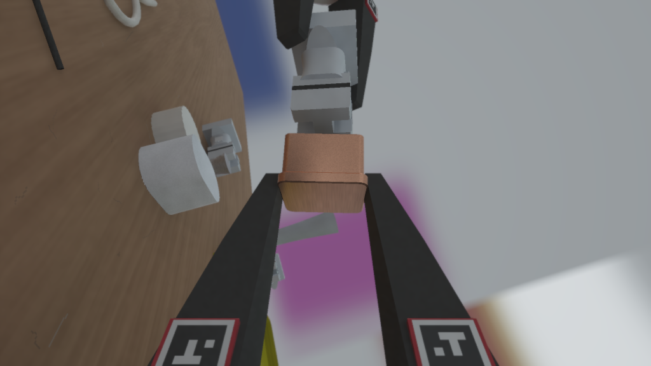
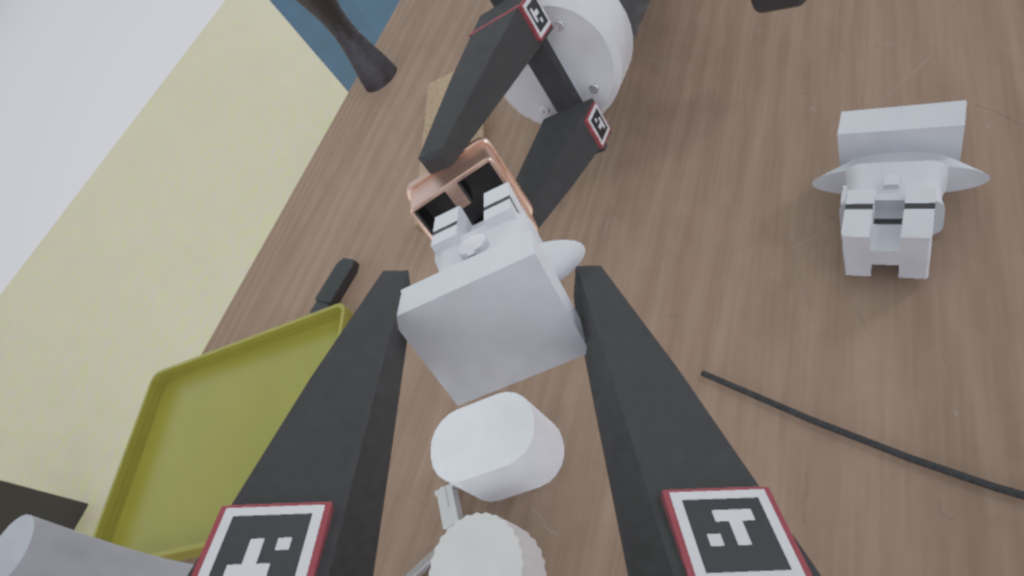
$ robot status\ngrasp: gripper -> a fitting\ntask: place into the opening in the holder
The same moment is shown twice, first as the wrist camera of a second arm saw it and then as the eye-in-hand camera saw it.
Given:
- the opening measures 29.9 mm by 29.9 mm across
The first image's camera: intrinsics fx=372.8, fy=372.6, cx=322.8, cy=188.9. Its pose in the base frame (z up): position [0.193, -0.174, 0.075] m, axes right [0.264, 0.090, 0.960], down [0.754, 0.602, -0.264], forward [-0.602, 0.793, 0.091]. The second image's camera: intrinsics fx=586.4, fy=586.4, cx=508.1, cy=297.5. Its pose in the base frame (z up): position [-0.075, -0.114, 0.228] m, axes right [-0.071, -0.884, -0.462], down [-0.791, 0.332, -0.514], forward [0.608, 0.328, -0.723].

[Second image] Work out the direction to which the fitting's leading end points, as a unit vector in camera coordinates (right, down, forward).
[-0.04, -0.55, 0.83]

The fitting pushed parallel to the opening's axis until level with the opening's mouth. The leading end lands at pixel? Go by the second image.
(486, 218)

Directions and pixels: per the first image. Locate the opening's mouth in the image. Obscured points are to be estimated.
(325, 152)

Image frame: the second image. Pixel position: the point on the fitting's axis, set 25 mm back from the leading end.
(491, 268)

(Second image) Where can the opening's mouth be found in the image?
(476, 222)

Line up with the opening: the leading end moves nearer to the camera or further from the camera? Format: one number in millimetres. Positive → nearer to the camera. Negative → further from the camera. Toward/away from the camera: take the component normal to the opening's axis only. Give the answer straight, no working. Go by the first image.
-3.8

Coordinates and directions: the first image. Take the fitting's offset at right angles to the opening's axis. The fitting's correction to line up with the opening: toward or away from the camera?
Away

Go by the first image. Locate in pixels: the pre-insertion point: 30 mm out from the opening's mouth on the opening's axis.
(327, 99)

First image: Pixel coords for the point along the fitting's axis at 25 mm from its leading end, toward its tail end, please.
(324, 89)

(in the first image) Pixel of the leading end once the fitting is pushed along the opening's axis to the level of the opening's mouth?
(322, 148)

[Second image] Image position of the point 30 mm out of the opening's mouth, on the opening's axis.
(485, 257)

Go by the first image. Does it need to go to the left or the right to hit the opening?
right

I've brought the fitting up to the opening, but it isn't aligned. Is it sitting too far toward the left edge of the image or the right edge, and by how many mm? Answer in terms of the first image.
The left edge, 1.3 mm

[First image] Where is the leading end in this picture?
(323, 127)

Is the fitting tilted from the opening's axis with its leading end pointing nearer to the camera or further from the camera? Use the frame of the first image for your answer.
nearer

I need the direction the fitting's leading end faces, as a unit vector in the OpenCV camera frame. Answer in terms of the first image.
[-0.03, 0.87, -0.50]

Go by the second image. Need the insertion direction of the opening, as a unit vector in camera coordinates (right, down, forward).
[-0.14, -0.48, 0.86]

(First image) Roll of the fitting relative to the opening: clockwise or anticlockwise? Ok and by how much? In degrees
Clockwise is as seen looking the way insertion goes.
5° clockwise

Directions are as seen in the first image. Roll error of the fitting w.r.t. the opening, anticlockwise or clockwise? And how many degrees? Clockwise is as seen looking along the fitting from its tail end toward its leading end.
5° clockwise

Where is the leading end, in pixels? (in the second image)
(490, 230)

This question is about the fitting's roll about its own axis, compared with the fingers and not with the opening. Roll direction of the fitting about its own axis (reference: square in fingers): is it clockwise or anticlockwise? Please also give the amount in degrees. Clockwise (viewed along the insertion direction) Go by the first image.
26° anticlockwise
